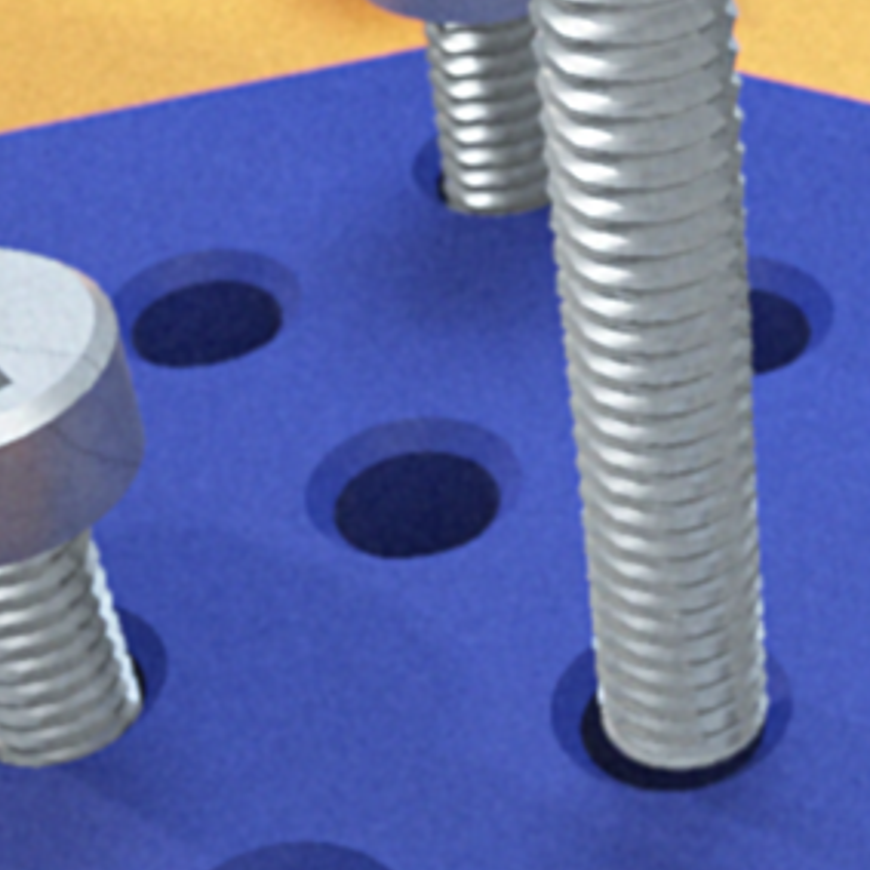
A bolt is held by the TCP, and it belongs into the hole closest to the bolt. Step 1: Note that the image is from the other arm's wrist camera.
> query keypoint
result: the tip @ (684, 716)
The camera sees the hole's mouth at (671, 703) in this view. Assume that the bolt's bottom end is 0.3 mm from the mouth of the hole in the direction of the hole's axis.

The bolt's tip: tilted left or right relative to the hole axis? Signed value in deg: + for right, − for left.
0
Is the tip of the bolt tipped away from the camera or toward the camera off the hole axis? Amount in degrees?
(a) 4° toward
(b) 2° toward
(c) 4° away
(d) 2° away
b
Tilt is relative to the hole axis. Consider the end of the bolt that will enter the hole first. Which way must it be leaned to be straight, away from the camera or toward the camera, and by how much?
Away from the camera, 2°
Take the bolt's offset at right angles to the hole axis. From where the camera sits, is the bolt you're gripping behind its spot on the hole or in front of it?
In front
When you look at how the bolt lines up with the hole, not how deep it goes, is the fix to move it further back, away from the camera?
Yes
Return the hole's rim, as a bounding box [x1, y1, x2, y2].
[577, 638, 765, 772]
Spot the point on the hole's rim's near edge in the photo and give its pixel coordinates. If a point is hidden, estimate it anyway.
(676, 772)
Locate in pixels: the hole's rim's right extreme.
(764, 696)
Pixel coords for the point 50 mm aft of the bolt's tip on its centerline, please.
(640, 98)
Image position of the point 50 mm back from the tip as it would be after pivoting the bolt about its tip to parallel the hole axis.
(634, 111)
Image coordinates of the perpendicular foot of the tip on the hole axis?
(670, 701)
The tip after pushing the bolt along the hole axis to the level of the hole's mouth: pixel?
(684, 719)
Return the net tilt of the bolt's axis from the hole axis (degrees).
2°
